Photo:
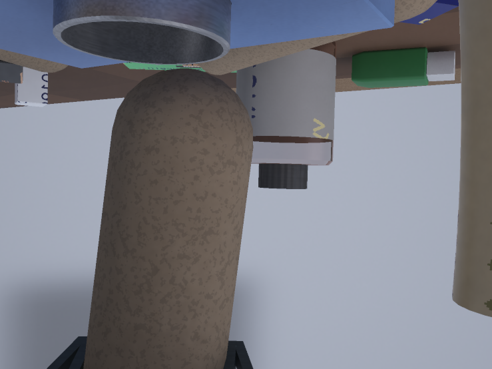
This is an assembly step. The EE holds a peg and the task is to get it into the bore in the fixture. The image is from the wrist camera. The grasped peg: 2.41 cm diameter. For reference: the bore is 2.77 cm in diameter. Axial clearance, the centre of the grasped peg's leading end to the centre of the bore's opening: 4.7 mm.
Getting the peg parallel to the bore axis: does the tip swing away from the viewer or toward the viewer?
Away

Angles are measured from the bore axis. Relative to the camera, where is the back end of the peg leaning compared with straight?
Away from the camera

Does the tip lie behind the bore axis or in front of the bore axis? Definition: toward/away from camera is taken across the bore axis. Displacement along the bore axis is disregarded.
In front

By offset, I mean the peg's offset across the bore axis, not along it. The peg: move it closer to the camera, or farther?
Farther

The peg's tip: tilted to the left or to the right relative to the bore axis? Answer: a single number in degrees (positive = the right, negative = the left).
6

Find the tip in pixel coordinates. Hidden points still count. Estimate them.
(192,71)

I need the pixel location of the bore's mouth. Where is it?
(145,46)

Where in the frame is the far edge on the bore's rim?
(148,63)

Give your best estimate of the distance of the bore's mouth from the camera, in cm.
8.9 cm

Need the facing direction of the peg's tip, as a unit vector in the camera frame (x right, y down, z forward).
[0.13, -0.99, -0.03]

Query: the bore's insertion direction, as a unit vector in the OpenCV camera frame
[0.03, -1.00, -0.02]

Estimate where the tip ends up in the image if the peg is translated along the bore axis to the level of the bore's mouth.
(193,44)

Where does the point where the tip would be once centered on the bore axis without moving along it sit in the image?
(144,72)
